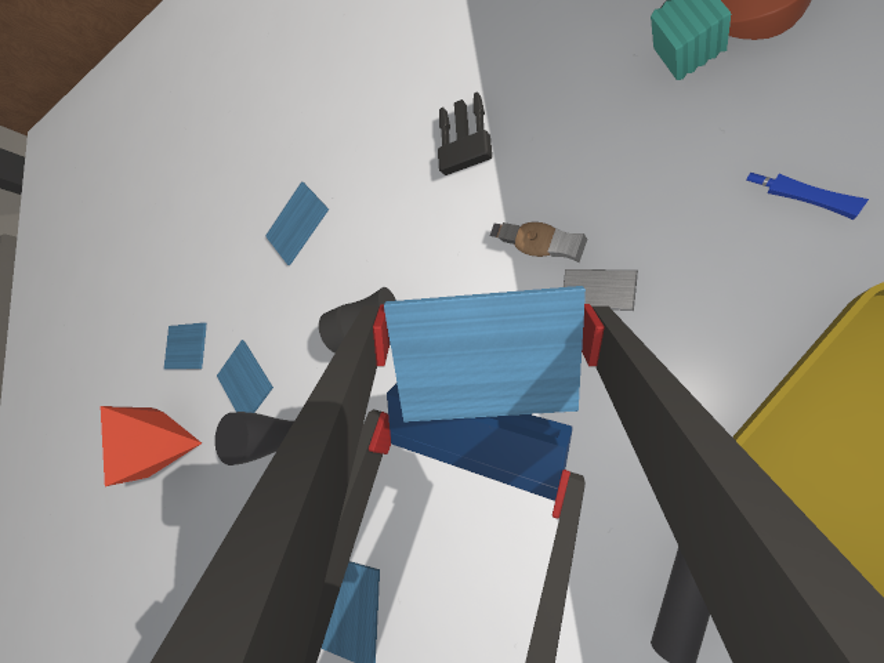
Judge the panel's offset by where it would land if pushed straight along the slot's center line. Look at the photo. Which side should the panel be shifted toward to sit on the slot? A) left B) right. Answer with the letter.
A
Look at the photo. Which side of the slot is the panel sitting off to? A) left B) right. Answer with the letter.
B
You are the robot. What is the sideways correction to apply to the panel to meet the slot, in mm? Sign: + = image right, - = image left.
-5.1 mm
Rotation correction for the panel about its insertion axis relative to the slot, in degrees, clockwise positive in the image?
+24.2
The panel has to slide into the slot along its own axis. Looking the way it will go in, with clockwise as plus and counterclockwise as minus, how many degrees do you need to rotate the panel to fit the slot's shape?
+24.2°
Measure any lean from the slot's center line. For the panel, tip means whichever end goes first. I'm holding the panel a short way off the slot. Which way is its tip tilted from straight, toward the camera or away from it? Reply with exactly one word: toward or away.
toward
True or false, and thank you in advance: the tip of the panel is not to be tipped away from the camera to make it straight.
False
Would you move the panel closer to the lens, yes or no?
No
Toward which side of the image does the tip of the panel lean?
Right
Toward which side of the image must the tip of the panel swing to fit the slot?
Left
